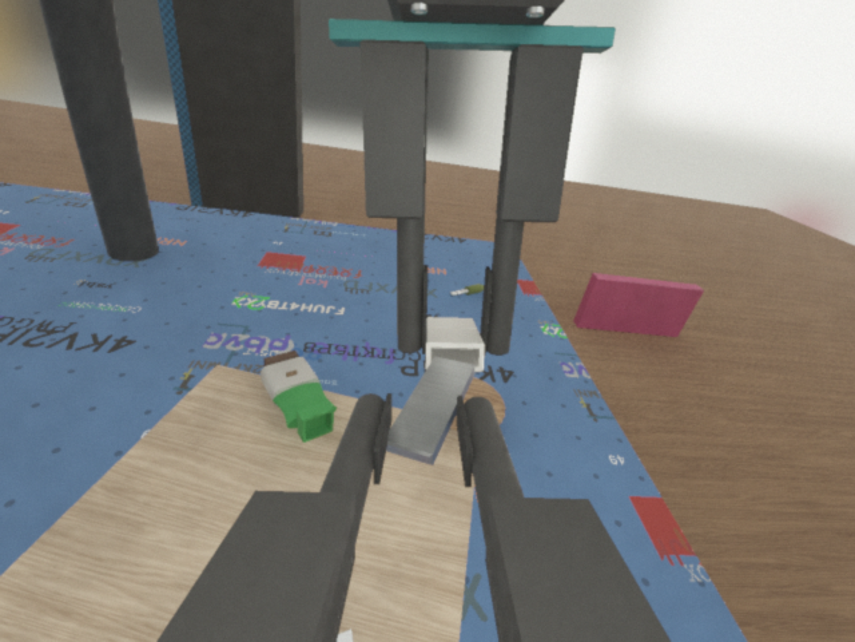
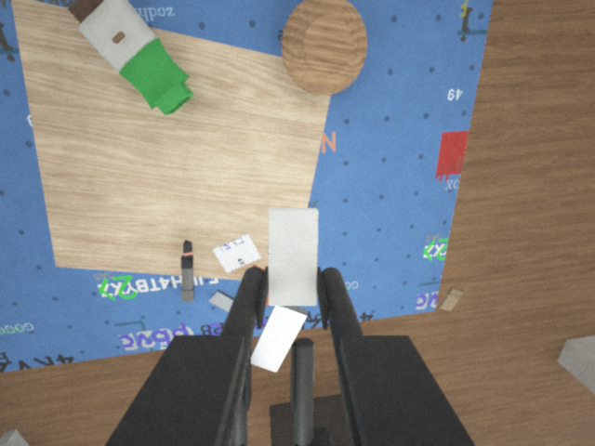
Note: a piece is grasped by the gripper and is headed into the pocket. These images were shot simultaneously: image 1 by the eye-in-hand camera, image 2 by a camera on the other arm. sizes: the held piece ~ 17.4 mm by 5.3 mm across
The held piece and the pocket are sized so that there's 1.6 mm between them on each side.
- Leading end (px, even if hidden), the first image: (455, 364)
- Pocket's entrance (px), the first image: (455, 357)
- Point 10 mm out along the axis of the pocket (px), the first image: (456, 365)
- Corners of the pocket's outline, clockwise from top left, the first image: (431, 347), (479, 348), (478, 367), (430, 366)
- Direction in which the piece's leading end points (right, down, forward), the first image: [0.37, -0.51, 0.77]
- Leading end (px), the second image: (292, 306)
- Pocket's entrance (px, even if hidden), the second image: (292, 300)
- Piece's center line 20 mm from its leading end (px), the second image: (279, 331)
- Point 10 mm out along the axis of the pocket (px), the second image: (292, 319)
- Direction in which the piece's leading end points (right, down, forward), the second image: [0.37, -0.84, -0.40]
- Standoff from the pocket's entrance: 0.0036 m
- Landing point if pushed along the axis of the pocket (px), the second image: (292, 299)
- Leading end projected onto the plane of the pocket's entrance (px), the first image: (454, 361)
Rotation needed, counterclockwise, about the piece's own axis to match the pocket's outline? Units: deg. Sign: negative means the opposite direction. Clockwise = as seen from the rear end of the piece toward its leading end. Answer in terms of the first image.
0.0
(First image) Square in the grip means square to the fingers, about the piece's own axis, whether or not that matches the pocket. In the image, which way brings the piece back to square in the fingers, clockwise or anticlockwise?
clockwise
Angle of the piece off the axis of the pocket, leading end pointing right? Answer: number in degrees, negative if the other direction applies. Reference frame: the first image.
25.1
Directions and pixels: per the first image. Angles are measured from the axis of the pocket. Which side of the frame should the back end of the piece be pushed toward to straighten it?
Right
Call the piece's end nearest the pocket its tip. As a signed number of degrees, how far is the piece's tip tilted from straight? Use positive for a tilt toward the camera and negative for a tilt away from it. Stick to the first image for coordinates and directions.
+15.6°
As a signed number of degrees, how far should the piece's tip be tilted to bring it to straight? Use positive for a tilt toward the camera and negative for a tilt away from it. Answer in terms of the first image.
-15.6°
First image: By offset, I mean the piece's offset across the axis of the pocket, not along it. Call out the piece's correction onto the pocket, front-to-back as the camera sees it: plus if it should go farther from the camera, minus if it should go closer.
-1.9 mm
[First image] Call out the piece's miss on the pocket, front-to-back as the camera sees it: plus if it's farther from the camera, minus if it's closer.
+1.9 mm
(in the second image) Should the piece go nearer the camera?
Yes
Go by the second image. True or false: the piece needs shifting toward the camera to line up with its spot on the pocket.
True
